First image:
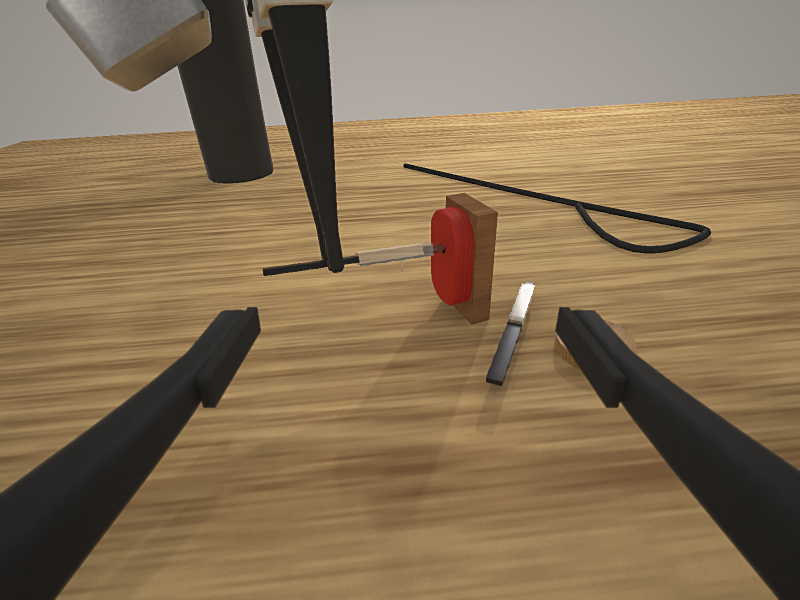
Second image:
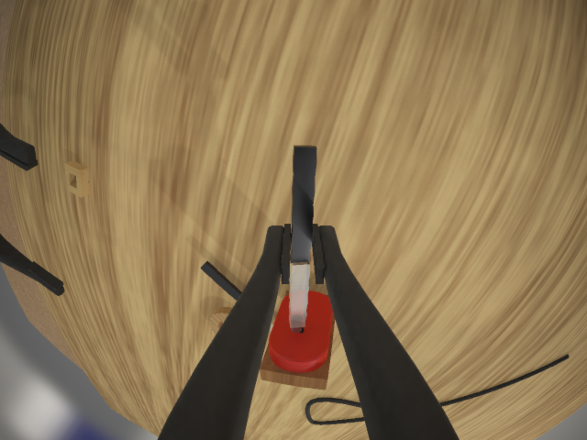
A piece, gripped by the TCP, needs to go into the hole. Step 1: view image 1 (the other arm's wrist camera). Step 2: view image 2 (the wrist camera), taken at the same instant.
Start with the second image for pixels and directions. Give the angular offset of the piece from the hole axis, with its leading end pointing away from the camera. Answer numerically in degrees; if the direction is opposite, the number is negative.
3
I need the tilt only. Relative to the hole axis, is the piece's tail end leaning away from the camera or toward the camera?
toward
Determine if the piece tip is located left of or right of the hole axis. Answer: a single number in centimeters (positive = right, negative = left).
-0.1
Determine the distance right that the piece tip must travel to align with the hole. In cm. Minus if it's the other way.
0.1
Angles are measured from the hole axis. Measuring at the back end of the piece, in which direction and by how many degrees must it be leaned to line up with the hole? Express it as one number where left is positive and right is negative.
+2°
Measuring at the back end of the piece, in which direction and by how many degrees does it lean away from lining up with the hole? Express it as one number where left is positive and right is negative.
-2°
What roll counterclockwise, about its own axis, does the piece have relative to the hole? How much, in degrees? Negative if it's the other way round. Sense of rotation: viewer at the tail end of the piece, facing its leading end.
18
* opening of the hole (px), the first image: (443, 248)
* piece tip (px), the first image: (443, 246)
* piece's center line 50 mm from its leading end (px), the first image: (345, 260)
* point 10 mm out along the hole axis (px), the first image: (424, 252)
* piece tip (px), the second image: (296, 331)
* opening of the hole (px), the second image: (298, 330)
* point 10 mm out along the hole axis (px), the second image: (298, 316)
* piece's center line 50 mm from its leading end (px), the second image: (300, 247)
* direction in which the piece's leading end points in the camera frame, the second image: [-0.03, 0.88, 0.48]
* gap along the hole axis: 0.0 cm
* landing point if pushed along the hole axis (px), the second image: (296, 331)
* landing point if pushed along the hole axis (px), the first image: (443, 246)
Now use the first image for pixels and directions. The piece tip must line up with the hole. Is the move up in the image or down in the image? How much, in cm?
down, 0.1 cm
